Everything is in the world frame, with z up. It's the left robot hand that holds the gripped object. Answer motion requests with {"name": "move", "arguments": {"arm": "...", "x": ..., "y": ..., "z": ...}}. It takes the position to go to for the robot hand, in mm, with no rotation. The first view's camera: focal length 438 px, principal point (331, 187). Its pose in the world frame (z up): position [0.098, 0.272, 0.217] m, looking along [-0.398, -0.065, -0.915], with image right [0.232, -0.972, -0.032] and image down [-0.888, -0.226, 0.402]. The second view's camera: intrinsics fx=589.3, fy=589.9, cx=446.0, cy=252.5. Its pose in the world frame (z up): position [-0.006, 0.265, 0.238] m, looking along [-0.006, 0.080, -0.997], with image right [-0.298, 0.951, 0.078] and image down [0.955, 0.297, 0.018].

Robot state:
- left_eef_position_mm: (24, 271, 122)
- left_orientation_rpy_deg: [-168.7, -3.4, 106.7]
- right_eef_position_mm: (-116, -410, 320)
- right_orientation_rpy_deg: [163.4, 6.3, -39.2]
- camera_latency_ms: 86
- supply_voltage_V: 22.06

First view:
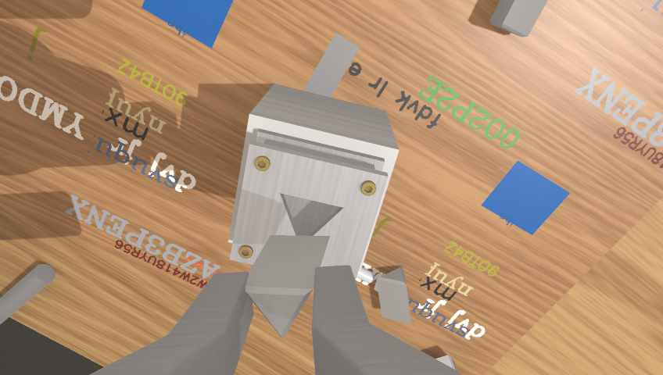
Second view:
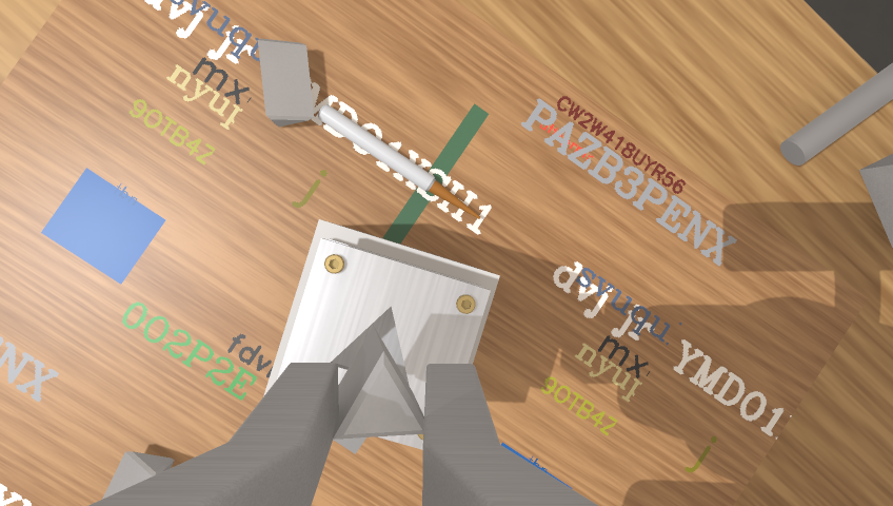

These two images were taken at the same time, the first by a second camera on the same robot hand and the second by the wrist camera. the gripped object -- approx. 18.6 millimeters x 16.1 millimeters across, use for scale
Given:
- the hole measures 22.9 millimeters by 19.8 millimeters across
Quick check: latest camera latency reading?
86 ms
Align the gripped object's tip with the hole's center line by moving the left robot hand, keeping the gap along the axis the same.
{"name": "move", "arguments": {"arm": "left", "x": 24, "y": 271, "z": 122}}
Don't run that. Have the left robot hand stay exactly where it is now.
{"name": "move", "arguments": {"arm": "left", "x": 24, "y": 271, "z": 122}}
